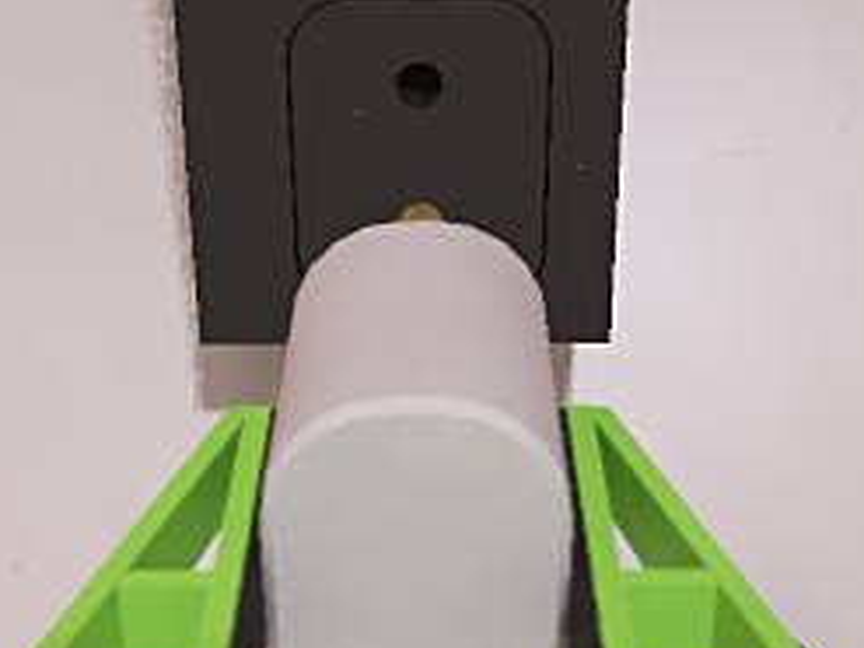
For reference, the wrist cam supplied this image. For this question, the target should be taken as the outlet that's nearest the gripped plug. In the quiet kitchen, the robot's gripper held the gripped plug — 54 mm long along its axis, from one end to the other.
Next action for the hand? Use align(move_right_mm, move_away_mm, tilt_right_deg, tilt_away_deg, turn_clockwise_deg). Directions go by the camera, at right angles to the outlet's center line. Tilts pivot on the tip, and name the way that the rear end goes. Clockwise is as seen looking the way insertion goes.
align(-0.4, -0.4, 0, 0, 0)

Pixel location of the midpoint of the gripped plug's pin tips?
(421, 307)

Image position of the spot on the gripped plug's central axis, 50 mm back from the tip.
(417, 572)

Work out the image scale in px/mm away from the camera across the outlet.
7.5

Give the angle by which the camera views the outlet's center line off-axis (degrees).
20°

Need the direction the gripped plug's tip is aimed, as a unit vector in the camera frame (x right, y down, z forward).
[0.01, -0.50, 0.87]

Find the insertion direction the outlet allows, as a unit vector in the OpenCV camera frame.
[0.01, -0.50, 0.87]

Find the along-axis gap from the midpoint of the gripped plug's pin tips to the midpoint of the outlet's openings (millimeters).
44.2 mm

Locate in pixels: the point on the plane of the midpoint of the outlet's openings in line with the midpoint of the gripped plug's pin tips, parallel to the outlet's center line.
(422, 163)

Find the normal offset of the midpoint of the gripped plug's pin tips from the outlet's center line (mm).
0.6 mm
